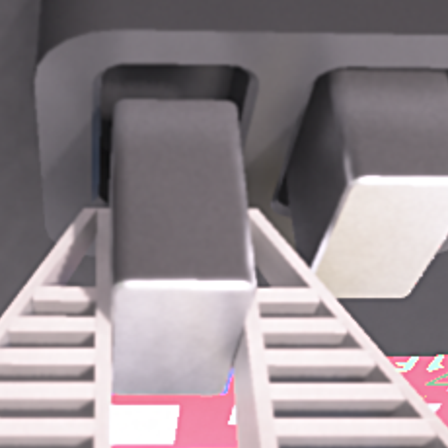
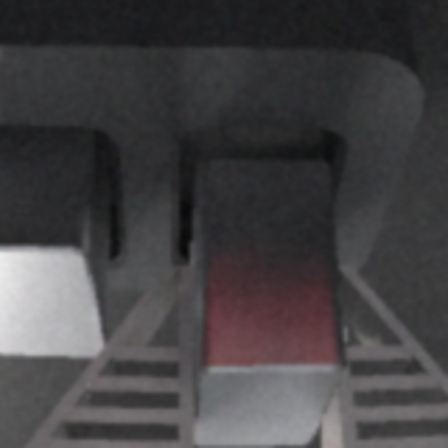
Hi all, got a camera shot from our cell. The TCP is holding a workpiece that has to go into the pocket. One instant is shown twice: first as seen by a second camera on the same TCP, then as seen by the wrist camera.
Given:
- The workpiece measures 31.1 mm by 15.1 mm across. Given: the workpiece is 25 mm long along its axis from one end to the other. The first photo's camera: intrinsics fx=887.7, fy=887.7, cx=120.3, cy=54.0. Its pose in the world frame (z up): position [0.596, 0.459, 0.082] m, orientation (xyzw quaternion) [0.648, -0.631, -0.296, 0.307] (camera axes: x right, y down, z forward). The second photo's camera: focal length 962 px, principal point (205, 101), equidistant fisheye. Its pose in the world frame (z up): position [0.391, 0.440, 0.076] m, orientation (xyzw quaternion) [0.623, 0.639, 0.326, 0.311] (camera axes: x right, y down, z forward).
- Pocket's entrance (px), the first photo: (168, 148)
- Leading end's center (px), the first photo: (167, 169)
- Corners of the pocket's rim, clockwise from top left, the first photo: (101, 68), (254, 70), (221, 213), (98, 211)
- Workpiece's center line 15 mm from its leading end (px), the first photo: (171, 271)
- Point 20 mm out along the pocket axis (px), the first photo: (174, 288)
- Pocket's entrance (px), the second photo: (251, 210)
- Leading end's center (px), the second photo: (254, 222)
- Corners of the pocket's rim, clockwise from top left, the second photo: (180, 132), (344, 133), (307, 270), (178, 270)
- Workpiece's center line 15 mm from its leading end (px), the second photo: (258, 335)
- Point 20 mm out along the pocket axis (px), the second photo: (257, 358)
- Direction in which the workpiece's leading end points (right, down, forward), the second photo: [-0.01, -0.82, 0.57]
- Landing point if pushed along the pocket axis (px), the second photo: (253, 205)
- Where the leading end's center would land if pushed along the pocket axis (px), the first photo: (166, 153)
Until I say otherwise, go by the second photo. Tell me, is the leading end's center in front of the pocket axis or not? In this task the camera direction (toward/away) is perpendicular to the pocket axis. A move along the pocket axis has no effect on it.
Yes
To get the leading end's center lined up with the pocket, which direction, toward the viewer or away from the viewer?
Away
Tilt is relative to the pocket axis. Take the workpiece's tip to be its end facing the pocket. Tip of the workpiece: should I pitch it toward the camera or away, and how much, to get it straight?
Away, 2°
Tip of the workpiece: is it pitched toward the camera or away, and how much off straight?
Toward, 2°
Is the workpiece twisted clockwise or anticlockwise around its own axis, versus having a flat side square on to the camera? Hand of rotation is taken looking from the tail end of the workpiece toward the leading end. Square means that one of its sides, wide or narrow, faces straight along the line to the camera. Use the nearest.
Clockwise
